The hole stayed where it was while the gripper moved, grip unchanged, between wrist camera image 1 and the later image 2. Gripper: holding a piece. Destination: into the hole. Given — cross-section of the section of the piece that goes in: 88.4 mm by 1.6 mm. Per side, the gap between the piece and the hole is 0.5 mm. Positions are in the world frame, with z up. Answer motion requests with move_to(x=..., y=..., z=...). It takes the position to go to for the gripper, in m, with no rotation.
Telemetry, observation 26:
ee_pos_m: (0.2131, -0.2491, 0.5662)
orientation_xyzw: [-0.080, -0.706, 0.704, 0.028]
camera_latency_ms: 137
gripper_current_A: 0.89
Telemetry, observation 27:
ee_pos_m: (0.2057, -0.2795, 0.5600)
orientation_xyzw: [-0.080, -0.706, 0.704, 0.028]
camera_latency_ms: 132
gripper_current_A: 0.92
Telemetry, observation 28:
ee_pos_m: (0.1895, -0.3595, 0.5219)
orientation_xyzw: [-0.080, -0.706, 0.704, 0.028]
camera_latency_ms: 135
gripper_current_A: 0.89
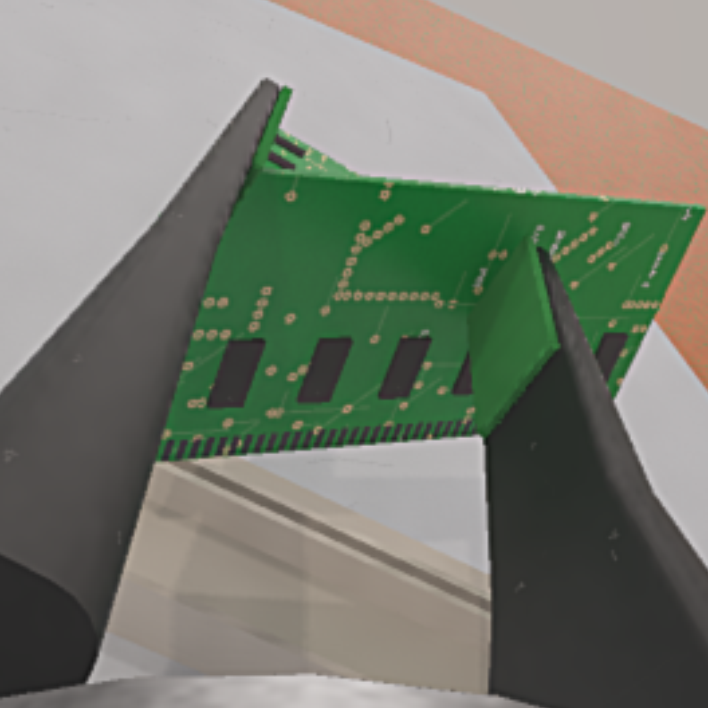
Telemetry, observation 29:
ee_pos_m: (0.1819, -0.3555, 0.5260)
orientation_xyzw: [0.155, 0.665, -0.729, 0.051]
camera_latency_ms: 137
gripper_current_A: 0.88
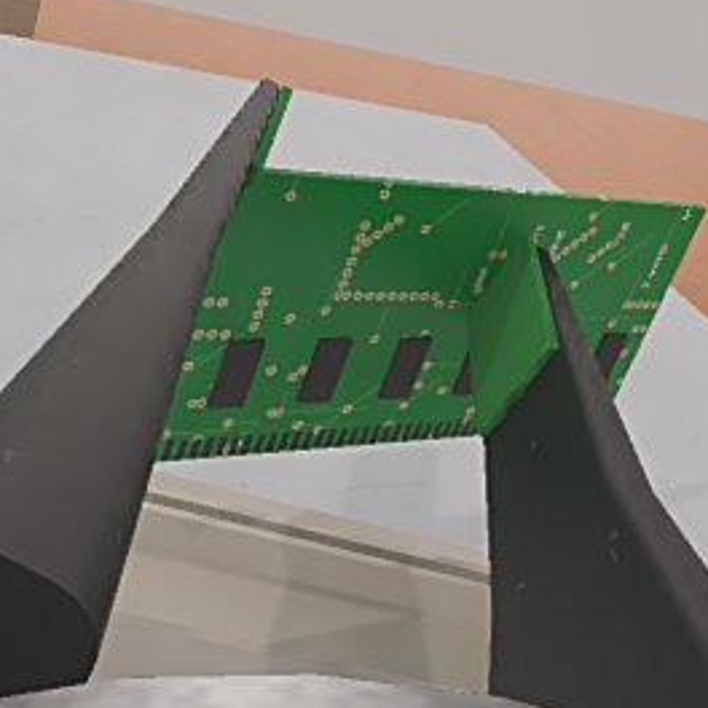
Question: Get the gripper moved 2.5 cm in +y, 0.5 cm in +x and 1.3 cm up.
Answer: move_to(x=0.1869, y=-0.3305, z=0.5390)
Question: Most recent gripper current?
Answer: 0.88 A
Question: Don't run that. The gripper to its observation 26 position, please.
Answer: move_to(x=0.2131, y=-0.2491, z=0.5662)
